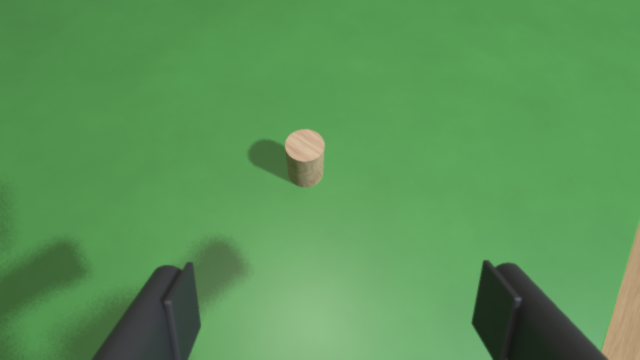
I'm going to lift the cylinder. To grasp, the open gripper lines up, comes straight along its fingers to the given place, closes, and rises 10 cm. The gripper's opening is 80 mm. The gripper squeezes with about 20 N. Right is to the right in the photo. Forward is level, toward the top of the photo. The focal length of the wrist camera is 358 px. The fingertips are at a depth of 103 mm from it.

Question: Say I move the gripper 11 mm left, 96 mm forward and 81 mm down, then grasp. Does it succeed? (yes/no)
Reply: no

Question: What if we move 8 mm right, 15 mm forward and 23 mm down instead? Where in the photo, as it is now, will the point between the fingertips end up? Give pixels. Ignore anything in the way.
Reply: (355, 267)

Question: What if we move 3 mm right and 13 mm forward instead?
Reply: (346, 249)

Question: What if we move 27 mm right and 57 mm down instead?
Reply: (392, 324)

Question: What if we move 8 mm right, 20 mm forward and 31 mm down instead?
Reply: (351, 259)
